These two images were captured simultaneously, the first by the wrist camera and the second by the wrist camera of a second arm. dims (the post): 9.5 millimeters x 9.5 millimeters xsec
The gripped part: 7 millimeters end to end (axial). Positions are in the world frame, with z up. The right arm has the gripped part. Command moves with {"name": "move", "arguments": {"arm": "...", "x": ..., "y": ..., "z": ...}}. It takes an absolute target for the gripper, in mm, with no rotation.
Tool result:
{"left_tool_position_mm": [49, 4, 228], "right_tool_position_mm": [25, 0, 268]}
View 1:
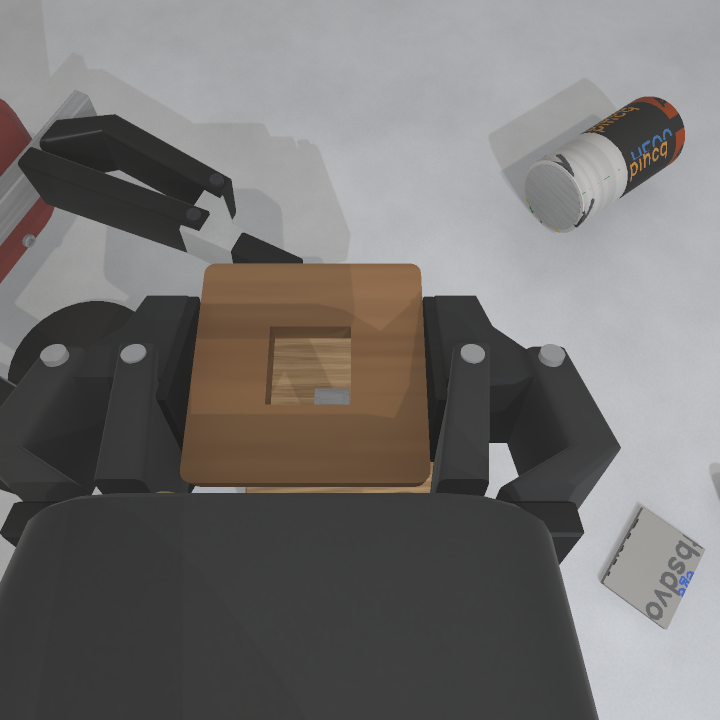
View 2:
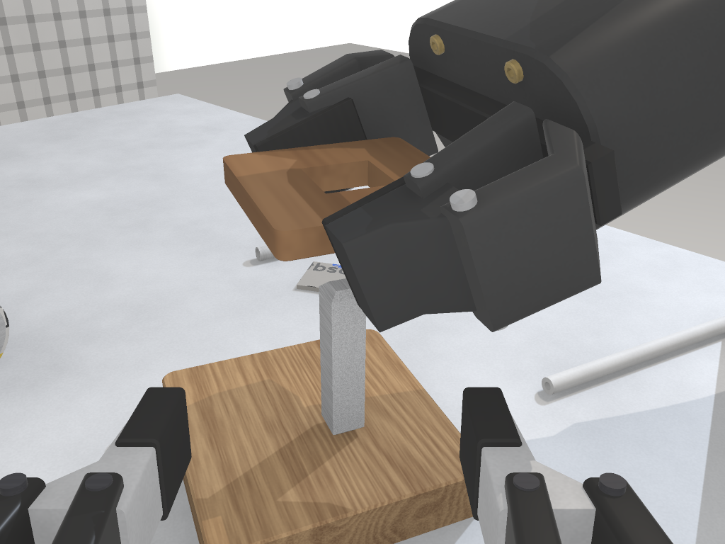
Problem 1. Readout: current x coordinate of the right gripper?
25
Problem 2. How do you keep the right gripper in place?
{"name": "move", "arguments": {"arm": "right", "x": 25, "y": 0, "z": 268}}
